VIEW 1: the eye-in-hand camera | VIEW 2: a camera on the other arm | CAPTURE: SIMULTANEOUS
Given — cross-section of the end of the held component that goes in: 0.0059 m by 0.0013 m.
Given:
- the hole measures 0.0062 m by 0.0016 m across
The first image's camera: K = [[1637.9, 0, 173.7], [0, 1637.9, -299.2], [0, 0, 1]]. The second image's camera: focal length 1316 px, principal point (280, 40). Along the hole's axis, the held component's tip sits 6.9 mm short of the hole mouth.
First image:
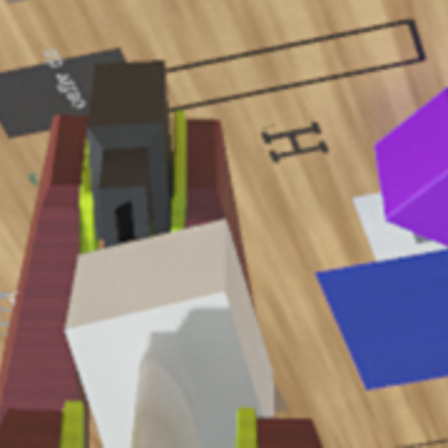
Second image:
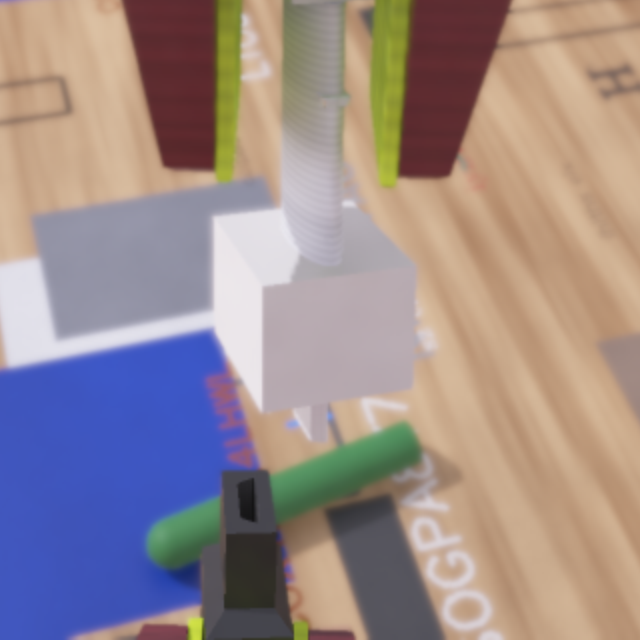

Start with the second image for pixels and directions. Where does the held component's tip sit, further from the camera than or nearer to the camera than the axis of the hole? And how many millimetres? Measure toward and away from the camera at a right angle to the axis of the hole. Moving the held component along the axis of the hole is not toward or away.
Further, 0.5 mm

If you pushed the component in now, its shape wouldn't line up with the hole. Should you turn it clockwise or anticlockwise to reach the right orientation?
Turn it clockwise.

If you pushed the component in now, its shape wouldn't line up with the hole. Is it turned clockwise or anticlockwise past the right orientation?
It's turned anticlockwise past it.

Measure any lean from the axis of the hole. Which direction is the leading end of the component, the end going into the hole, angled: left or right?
right

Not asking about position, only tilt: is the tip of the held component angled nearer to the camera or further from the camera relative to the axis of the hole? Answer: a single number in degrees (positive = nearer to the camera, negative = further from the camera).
1
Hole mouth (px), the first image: (125, 232)
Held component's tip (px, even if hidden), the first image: (179, 272)
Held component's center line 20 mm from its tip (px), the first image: (169, 421)
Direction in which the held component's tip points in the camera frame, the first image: [0.04, -0.20, 0.98]
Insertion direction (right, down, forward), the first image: [0.01, -0.22, 0.98]
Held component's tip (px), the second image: (308, 426)
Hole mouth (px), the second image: (248, 500)
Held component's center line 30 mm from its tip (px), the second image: (312, 77)
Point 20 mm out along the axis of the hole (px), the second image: (254, 281)
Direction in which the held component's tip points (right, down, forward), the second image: [0.00, 0.97, 0.25]
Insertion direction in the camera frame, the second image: [-0.03, 0.96, 0.27]
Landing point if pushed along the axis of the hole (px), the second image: (305, 498)
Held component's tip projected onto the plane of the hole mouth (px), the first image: (179, 229)
